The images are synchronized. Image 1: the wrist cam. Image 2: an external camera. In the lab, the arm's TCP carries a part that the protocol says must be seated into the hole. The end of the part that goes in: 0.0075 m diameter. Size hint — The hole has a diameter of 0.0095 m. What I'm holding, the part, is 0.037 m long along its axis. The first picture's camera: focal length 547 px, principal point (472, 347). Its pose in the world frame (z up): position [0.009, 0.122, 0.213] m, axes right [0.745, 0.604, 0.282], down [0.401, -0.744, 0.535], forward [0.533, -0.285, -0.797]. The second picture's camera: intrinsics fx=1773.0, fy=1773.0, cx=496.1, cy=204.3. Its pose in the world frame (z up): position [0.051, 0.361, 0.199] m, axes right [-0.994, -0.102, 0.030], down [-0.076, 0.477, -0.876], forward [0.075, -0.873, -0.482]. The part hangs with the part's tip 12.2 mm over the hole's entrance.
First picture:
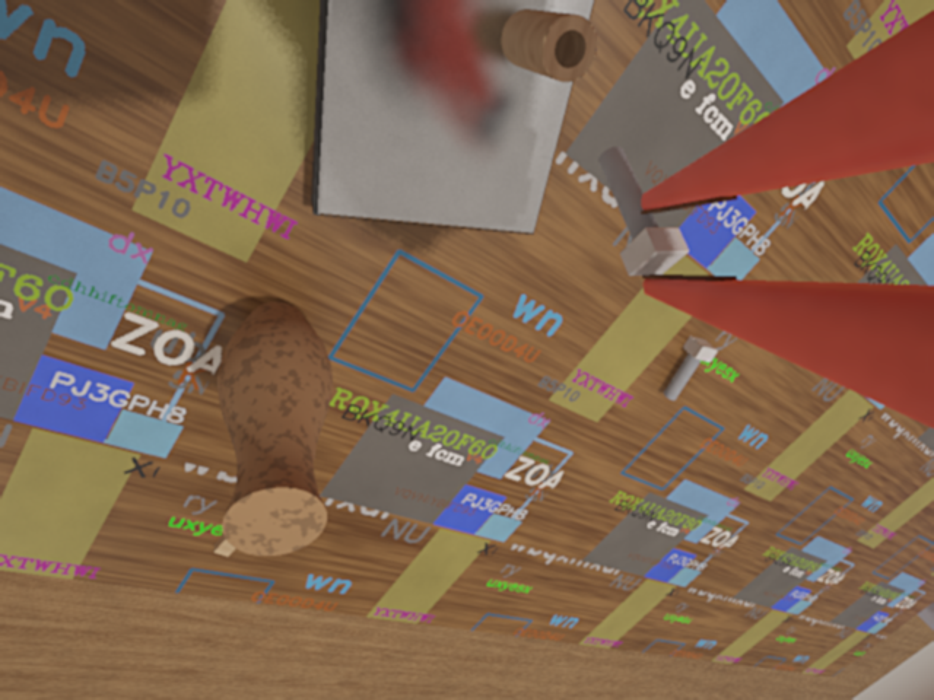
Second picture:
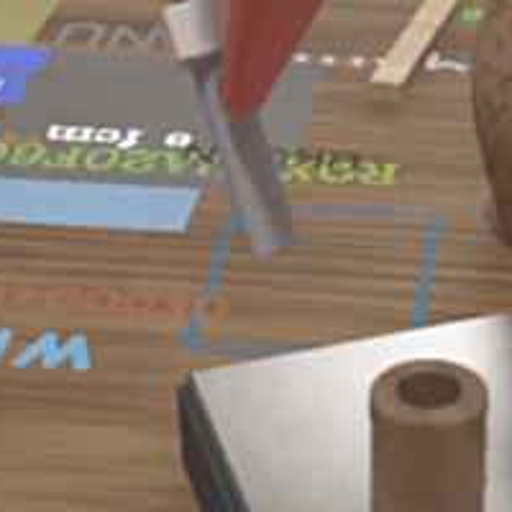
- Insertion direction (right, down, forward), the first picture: [-0.28, -0.53, 0.80]
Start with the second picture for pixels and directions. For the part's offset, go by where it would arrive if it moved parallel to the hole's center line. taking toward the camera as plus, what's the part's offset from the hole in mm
-18 mm
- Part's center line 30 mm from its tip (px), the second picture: (213, 54)
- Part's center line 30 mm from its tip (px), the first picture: (648, 241)
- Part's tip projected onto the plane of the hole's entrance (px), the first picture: (591, 145)
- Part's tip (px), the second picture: (275, 250)
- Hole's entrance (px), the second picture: (429, 389)
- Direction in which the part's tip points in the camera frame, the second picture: [0.30, 0.95, 0.01]
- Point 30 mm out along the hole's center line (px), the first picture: (624, 62)
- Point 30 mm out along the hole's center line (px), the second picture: (431, 203)
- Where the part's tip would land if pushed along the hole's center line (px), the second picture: (278, 321)
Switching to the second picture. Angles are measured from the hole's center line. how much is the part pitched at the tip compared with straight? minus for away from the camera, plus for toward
+30°
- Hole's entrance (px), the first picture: (570, 49)
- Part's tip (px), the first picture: (610, 155)
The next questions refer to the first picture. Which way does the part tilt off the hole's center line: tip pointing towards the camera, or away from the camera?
Towards
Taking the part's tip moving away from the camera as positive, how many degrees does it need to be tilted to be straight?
15°
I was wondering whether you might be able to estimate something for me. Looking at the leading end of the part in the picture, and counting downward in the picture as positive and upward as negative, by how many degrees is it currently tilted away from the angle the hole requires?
-31°
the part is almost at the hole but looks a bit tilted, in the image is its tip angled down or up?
its tip is angled up.
